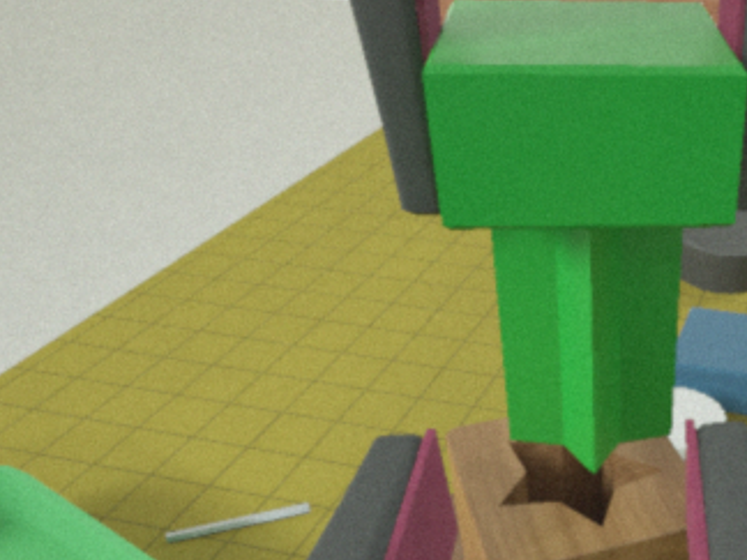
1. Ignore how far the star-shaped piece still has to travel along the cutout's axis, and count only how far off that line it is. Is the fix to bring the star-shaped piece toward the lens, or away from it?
Toward the lens, 1.2 mm.
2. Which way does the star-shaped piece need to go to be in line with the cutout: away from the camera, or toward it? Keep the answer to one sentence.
It needs to go toward the camera.
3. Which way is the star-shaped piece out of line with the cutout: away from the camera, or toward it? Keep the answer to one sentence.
It is out of line away from the camera.
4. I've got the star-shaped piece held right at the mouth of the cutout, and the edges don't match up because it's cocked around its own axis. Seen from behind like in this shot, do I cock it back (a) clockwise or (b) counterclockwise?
b
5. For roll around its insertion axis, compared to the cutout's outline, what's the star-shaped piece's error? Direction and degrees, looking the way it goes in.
Clockwise 16°
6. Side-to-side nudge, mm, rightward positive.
-3.7 mm
